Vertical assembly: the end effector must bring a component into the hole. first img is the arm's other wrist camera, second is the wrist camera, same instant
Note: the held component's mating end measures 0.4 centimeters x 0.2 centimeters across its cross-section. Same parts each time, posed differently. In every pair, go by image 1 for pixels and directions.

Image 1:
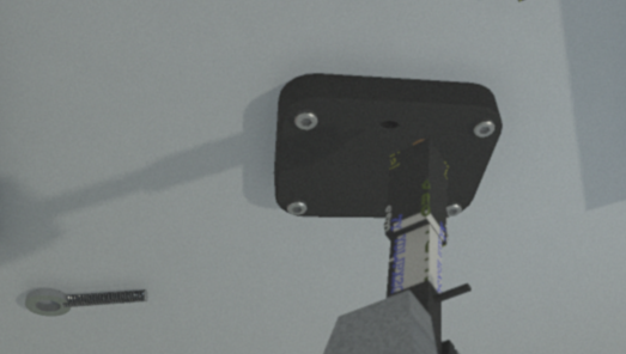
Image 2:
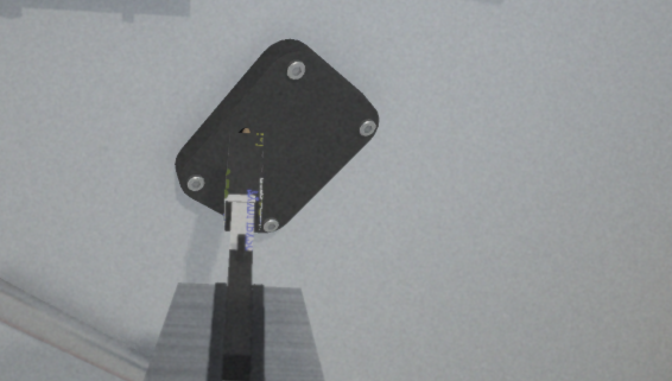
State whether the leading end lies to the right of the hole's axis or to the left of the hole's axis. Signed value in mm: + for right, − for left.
5.8
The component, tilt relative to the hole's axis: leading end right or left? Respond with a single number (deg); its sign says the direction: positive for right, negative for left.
8
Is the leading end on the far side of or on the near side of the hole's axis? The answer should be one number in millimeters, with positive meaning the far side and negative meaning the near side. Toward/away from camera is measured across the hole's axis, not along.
-4.6
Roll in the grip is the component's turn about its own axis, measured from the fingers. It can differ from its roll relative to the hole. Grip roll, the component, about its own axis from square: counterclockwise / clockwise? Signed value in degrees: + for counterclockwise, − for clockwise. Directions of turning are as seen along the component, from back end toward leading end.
0
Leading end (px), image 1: [420, 143]
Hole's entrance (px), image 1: [389, 125]
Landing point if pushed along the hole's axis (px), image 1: [412, 105]
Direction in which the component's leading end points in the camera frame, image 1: [0.03, -0.70, 0.72]

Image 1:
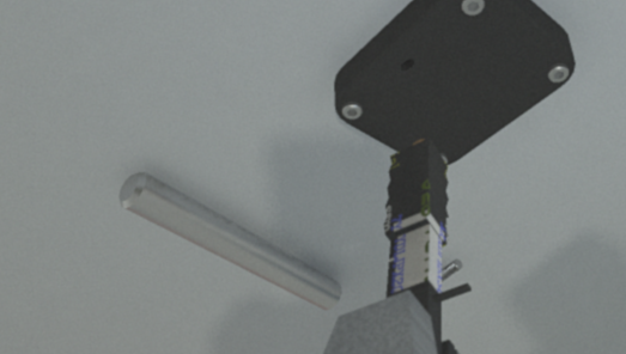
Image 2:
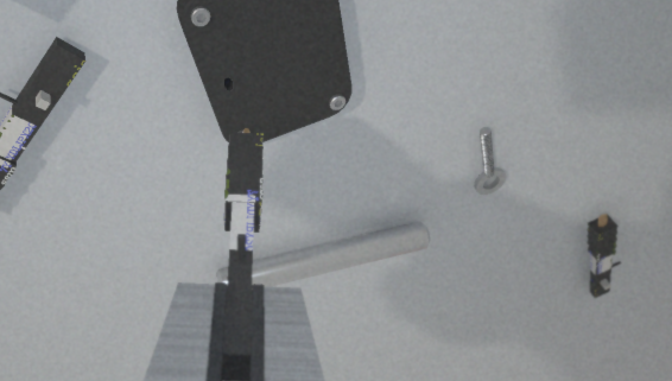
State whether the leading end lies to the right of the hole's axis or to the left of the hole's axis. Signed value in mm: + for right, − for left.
1.2
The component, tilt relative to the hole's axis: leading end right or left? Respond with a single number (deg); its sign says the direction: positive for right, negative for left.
4
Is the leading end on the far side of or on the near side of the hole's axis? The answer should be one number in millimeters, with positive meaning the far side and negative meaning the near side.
-2.3
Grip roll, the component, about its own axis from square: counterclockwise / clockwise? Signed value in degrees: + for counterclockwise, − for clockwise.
0
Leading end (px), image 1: [420, 143]
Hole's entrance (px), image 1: [407, 65]
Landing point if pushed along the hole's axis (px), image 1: [411, 57]
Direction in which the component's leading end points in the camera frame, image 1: [0.03, -0.70, 0.72]
